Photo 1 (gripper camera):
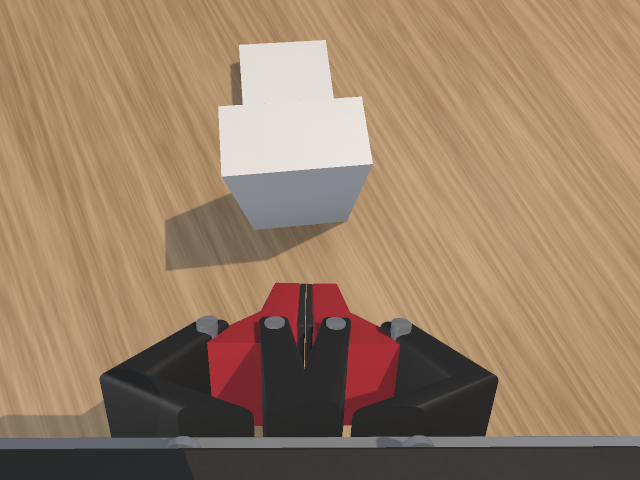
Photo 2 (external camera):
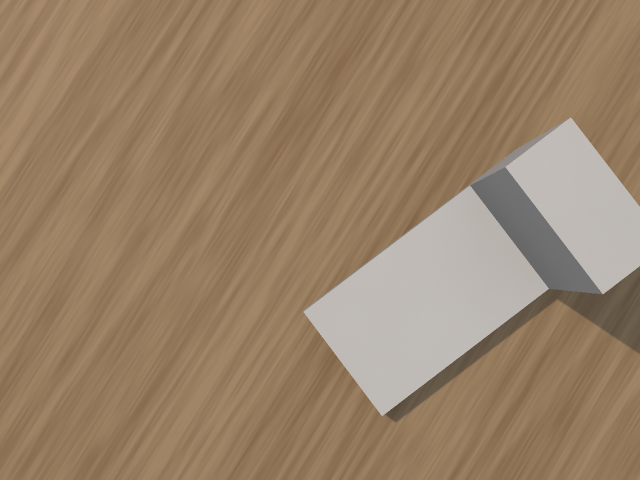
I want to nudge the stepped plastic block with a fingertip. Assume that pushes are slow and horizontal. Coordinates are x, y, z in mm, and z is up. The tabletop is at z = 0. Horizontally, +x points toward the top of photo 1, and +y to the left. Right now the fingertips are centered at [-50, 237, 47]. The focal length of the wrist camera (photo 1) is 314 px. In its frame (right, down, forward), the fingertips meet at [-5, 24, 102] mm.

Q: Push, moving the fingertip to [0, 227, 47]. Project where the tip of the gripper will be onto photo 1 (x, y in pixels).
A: [332, 171]

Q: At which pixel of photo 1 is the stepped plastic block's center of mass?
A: [294, 149]

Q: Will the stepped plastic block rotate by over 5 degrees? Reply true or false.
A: true

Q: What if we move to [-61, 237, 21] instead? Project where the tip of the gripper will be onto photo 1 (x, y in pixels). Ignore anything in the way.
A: [305, 343]

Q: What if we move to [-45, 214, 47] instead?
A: [375, 300]

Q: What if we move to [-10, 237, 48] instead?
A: [306, 196]
